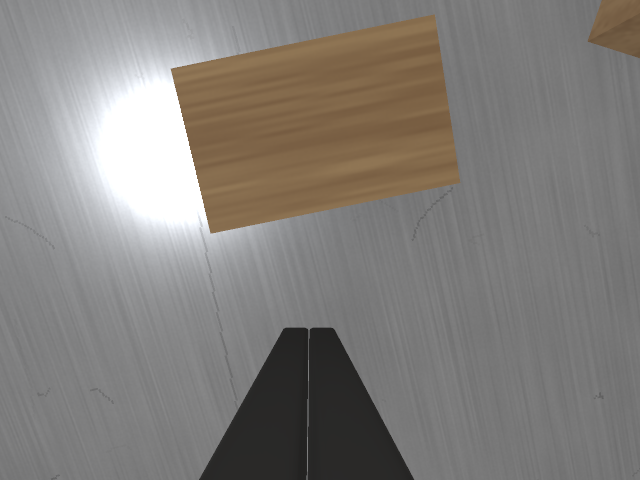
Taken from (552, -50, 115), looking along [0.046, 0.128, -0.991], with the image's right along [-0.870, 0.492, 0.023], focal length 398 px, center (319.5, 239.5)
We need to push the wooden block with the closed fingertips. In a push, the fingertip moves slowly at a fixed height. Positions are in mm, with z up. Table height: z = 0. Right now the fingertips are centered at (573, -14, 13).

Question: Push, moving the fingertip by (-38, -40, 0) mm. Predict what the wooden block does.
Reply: It slides, and turns counterclockwise by about 15° (seen from above).
